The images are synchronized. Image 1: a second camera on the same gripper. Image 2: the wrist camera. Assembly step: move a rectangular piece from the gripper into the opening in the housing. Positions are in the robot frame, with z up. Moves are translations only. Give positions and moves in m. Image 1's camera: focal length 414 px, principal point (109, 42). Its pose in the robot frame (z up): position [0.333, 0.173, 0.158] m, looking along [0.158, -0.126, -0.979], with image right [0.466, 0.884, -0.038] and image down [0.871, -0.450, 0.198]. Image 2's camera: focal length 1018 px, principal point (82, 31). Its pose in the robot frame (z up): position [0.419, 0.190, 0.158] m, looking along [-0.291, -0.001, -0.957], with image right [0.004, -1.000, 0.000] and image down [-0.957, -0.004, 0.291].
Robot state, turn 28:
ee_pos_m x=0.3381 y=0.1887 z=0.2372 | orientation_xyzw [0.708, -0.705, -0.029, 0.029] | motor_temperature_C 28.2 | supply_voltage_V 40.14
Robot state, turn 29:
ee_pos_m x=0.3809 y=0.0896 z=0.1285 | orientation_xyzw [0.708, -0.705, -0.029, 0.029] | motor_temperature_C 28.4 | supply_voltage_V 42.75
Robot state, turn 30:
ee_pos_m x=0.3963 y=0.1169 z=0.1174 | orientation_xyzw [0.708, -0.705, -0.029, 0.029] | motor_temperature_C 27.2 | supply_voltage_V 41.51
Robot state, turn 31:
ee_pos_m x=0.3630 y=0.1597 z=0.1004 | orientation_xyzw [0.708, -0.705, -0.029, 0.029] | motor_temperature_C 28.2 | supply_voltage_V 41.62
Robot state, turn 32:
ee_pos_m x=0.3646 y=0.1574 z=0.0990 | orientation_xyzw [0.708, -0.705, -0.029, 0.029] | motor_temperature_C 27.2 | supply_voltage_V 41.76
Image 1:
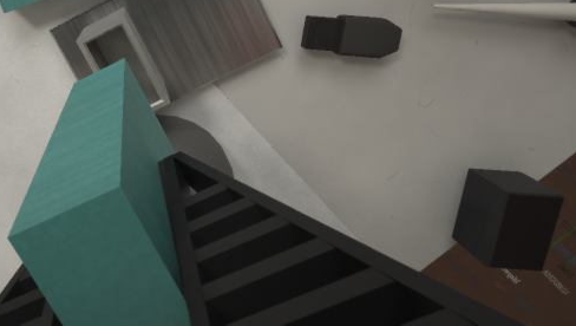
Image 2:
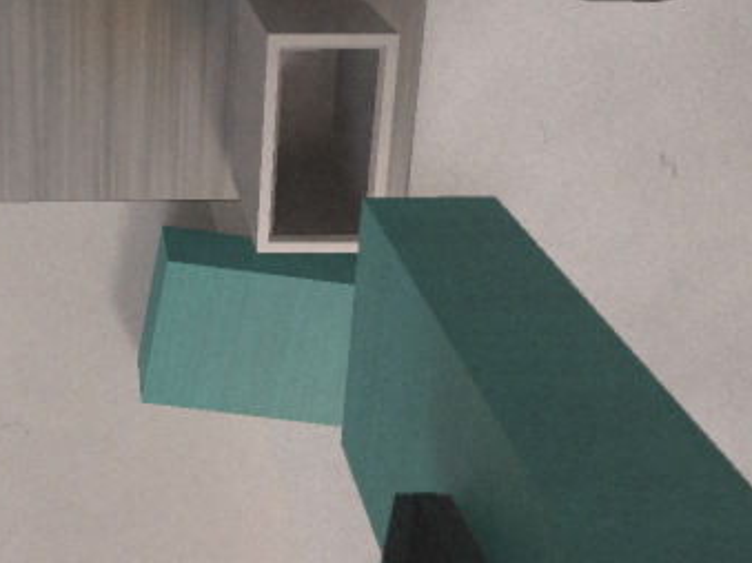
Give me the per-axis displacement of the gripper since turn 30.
x=-0.0317 y=0.0405 z=-0.0184
